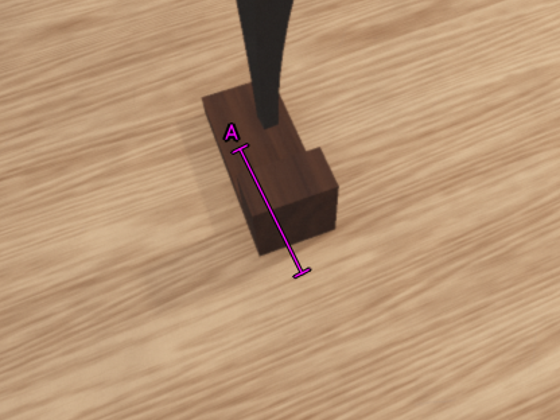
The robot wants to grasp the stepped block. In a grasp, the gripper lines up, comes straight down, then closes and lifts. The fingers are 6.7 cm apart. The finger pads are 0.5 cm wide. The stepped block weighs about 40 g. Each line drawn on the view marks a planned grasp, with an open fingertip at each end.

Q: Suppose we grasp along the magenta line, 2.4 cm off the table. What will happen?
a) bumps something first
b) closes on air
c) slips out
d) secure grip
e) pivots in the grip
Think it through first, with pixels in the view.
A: Open fingertips: (239, 148) and (301, 273)
Way in: clear.
The fingers overlap it by 1.7 cm from their tips.
Width at the pads: 2.1 cm
Once gripped, the pads press on it head-on.
Weight: about 40 g
Center of mass: (272, 171), 2.4 cm horizontally from the middle of where it's gripped
The pads can hold that.
Answer: d
